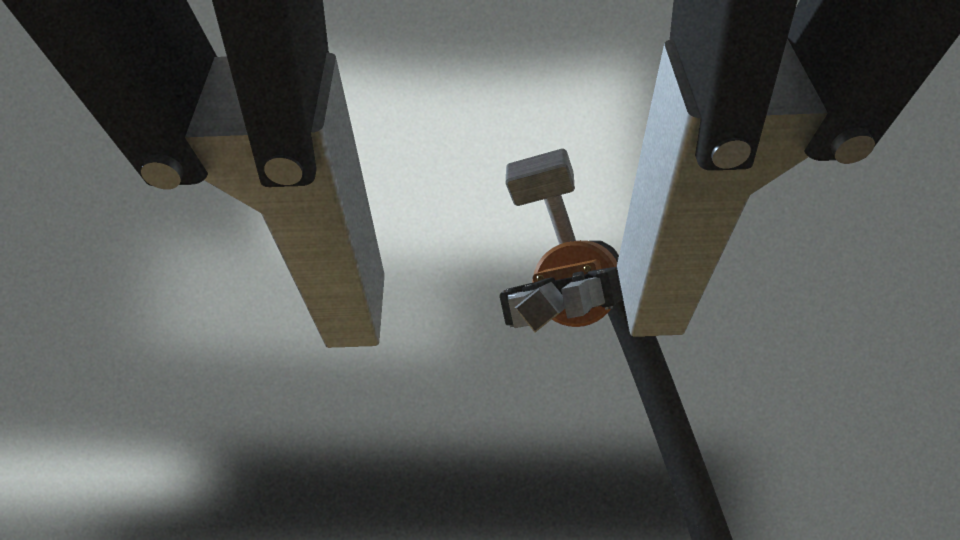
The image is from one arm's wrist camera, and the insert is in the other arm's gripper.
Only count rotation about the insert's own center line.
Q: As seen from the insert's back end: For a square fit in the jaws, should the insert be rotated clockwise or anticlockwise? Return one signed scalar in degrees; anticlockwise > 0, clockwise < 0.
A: 28
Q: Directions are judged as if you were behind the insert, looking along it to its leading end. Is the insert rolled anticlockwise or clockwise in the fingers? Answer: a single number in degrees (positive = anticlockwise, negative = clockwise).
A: -28
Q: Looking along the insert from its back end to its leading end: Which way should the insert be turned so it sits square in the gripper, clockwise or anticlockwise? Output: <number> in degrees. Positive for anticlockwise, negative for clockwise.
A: 28
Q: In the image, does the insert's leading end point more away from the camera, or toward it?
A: toward
